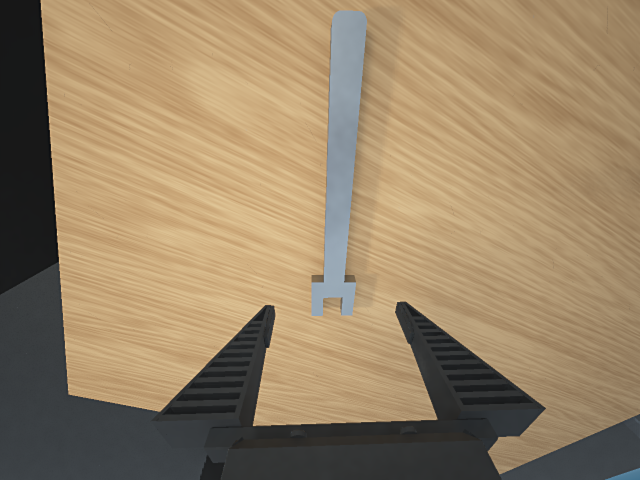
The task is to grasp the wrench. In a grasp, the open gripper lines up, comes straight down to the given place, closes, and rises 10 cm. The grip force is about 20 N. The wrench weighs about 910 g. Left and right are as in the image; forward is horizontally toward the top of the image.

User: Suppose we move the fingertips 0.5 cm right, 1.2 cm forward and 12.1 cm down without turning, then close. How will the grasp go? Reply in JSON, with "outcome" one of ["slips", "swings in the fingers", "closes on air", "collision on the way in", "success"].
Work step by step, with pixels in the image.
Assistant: Open fingertips: (297, 212) and (364, 211)
Their height above the table: 0.8 cm
Way in: clear.
The fingers overlap it by 0.7 cm from their tips.
Width at the pads: 2.4 cm
Once gripped, the pads press on it head-on.
Weight: about 910 g
Center of mass: (336, 221), 1.1 cm horizontally from the middle of where it's gripped
The pads can hold that.
Answer: {"outcome": "success"}
